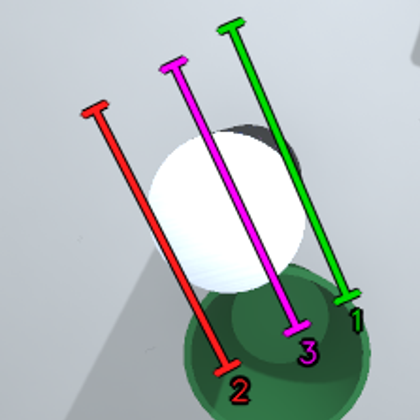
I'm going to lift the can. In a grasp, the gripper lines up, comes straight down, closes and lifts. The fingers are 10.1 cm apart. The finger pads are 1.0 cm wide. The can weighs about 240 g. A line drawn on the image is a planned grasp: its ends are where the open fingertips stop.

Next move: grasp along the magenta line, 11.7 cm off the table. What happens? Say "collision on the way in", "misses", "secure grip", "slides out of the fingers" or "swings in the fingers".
secure grip
